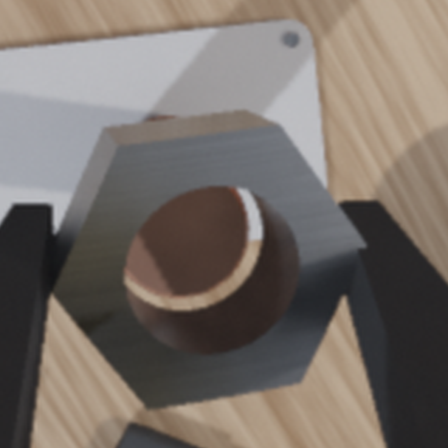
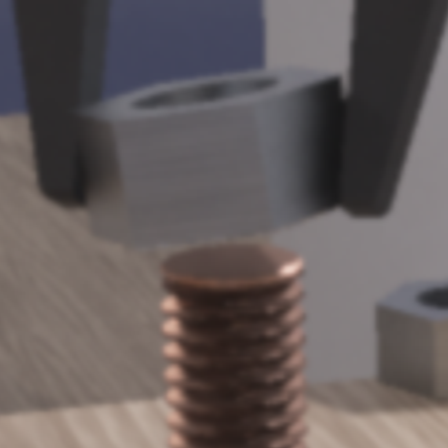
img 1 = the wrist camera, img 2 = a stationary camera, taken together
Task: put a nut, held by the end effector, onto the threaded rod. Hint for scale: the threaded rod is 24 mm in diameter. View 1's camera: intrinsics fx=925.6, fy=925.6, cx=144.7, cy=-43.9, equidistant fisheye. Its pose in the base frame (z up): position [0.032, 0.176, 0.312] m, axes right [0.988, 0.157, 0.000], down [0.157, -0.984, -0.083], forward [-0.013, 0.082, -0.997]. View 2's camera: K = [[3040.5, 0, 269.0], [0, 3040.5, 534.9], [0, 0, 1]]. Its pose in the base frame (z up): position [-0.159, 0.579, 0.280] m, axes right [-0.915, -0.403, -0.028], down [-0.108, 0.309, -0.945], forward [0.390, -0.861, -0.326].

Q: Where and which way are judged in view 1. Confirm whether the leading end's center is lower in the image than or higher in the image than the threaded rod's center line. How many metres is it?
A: 0.0008 m higher
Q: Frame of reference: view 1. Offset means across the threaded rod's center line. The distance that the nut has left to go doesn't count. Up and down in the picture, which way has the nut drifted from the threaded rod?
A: Up
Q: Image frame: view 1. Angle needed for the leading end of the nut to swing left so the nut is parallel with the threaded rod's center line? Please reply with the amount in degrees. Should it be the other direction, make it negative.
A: -8
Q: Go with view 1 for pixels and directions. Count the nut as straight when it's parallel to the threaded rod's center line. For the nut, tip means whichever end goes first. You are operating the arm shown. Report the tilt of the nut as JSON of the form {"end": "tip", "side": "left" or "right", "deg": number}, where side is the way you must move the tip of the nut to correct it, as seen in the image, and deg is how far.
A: {"end": "tip", "side": "right", "deg": 8}
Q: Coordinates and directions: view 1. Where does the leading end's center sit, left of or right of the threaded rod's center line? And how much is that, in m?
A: 0.0006 m right
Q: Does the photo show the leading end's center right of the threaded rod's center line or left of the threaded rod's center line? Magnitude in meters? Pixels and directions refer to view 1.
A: 0.0006 m right
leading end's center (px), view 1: (186, 237)
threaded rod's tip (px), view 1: (180, 233)
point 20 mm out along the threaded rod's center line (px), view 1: (186, 262)
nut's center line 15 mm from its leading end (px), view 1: (206, 262)
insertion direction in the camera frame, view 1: [0.00, 0.08, 1.00]
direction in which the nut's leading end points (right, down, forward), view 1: [-0.14, 0.06, 0.99]
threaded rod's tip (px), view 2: (231, 259)
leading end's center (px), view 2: (225, 218)
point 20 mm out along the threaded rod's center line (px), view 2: (227, 137)
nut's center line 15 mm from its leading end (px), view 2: (209, 126)
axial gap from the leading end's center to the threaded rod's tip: 0.0069 m
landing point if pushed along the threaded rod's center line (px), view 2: (226, 260)
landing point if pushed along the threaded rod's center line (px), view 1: (184, 228)
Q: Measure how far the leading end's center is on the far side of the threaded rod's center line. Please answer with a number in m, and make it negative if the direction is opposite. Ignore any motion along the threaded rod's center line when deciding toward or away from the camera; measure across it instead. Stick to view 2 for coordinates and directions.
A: -0.0006
